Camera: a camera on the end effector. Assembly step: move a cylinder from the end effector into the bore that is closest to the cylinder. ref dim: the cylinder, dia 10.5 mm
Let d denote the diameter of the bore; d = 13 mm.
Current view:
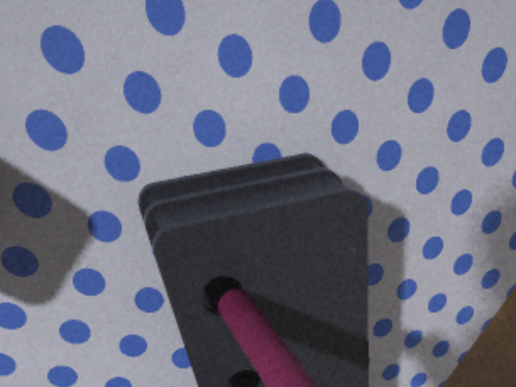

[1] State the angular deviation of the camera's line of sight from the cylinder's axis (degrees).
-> 32
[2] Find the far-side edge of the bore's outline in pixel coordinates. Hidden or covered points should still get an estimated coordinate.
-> [231, 313]
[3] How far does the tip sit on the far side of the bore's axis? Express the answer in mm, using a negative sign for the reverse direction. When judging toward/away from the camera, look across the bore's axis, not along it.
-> +3.3
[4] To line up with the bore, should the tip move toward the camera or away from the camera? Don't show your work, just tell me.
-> toward
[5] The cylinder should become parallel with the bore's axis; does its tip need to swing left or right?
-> right
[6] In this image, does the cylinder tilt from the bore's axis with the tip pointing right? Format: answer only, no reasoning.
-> no
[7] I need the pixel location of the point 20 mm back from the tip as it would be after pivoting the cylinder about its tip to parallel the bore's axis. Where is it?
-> [252, 340]
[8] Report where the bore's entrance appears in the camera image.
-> [223, 296]
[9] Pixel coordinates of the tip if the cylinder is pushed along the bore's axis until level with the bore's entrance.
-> [233, 302]
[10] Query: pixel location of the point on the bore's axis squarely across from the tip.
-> [224, 299]
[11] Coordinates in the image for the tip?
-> [235, 305]
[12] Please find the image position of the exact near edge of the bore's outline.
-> [214, 278]
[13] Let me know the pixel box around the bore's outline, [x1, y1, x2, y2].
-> [201, 276, 244, 315]
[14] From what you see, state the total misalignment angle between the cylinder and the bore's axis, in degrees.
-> 5
